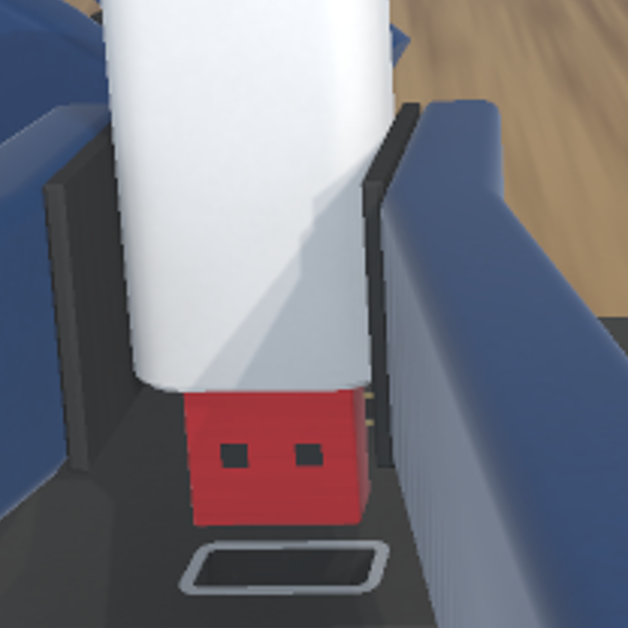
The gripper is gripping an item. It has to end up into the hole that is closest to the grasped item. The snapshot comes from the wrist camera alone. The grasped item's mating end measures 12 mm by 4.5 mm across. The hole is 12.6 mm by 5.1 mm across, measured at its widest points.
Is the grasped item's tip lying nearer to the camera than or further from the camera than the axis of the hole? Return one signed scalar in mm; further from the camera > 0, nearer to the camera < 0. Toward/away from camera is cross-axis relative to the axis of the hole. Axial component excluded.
0.2
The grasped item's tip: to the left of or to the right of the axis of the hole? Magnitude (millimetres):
Right, 0.1 mm
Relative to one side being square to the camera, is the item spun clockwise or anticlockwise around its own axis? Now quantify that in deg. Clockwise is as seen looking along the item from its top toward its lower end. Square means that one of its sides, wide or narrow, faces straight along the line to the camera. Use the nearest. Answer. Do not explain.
Clockwise, 14 degrees
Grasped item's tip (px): (283, 510)
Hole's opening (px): (286, 567)
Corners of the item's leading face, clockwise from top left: (209, 494), (370, 492), (360, 526), (193, 528)
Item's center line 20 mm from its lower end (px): (265, 255)
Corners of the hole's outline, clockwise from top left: (209, 549), (377, 547), (365, 585), (190, 587)
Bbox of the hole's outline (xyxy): [190, 547, 377, 587]
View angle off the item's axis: 60 degrees
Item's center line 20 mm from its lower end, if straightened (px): (266, 252)
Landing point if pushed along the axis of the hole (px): (286, 565)
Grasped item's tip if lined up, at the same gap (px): (282, 512)
